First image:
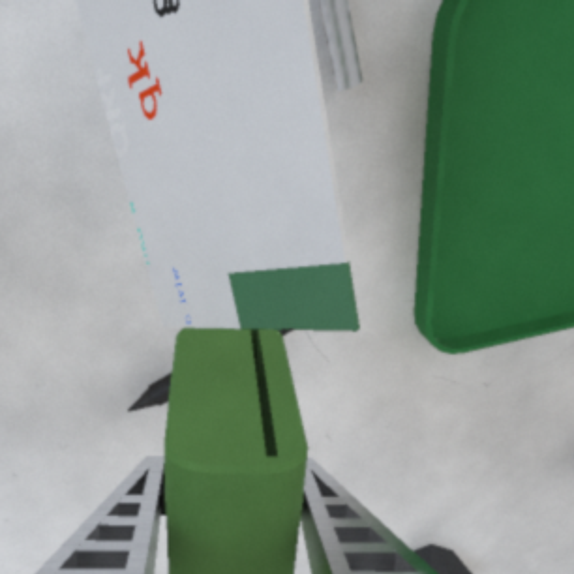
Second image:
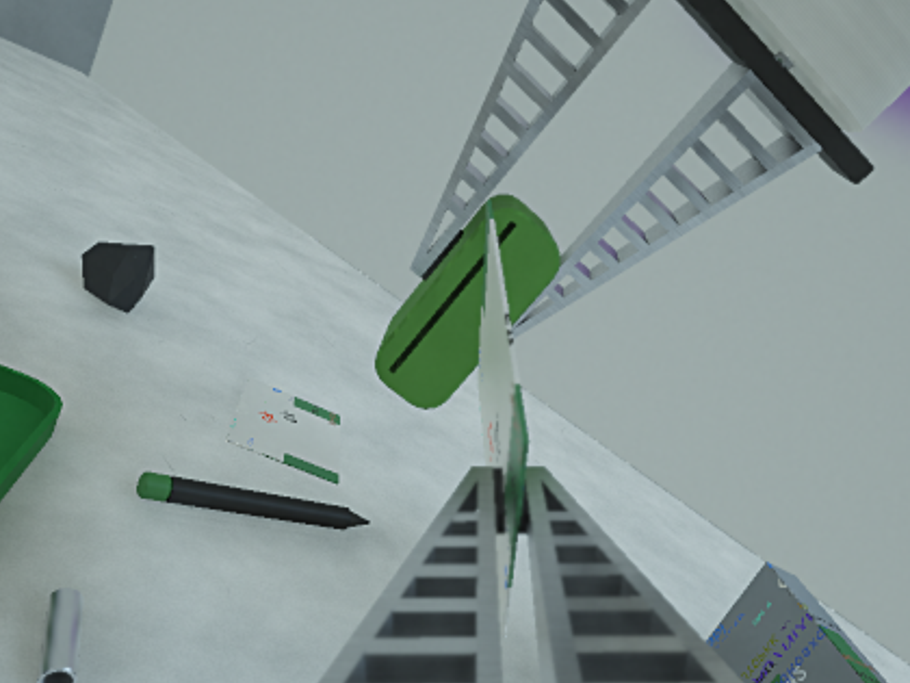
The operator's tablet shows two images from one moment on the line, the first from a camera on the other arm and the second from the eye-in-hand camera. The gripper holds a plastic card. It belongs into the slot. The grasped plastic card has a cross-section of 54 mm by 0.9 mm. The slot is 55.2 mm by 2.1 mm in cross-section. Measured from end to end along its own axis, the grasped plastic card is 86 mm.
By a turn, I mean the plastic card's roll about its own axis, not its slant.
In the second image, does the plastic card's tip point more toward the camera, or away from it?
Away
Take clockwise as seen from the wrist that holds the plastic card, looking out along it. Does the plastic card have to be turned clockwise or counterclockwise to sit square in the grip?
Counterclockwise
